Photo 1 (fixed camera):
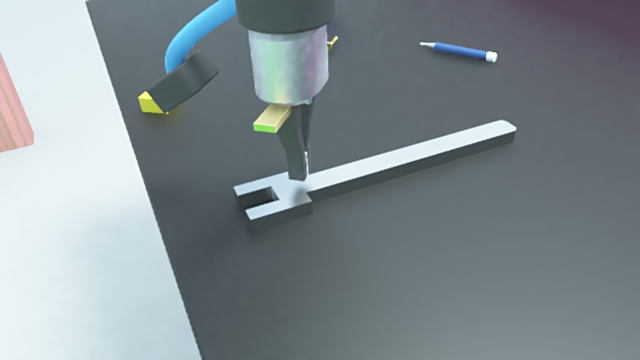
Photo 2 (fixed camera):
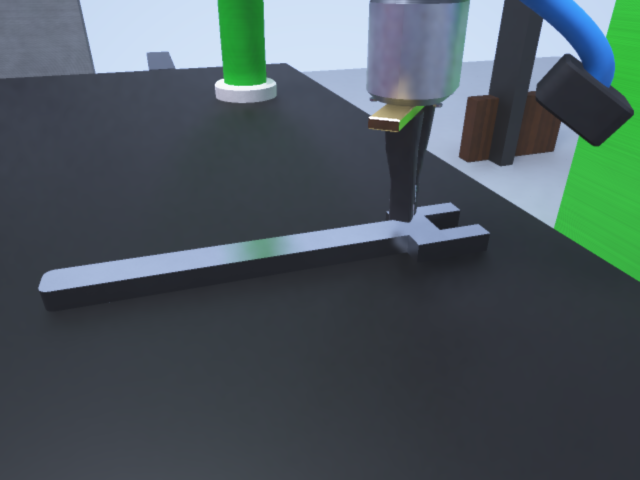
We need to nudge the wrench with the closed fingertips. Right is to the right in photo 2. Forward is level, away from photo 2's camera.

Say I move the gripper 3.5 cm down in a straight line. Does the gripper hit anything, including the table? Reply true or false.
true
